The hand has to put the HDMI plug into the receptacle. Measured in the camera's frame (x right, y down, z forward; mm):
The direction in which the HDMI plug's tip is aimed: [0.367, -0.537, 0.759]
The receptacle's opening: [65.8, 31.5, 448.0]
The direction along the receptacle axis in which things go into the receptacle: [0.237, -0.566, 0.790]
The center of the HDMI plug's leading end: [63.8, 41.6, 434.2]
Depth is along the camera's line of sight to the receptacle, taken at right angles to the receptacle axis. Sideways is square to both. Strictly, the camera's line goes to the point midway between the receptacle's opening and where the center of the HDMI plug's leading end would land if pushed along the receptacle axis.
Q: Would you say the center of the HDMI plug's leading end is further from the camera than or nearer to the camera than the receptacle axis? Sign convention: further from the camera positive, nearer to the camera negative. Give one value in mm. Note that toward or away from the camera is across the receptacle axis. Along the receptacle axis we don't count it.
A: 0
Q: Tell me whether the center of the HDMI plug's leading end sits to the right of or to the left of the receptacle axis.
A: right
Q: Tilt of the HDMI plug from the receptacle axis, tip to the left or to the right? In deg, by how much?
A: right, 7.9 degrees
